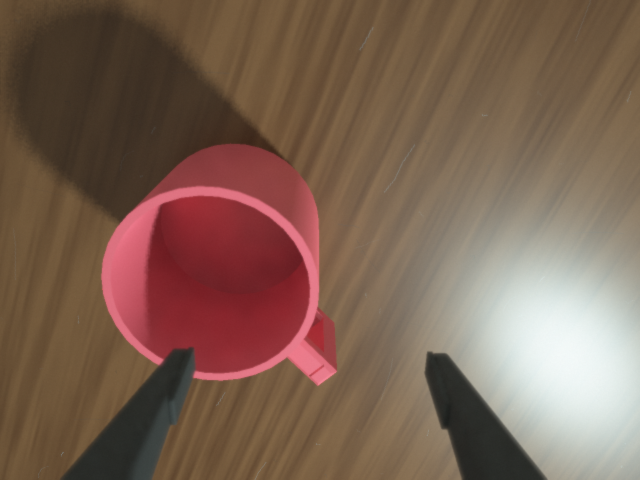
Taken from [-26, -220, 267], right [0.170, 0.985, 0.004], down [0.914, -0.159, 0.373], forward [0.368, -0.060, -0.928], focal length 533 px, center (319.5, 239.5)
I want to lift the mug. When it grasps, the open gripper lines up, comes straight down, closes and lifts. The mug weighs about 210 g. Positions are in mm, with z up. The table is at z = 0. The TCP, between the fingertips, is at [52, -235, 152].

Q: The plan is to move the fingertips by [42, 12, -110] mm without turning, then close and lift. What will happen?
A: It's held firmly, and lifts cleanly.

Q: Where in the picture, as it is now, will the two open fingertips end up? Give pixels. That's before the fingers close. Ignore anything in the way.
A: [291, 294] and [415, 296]

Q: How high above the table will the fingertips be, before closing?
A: 42 mm
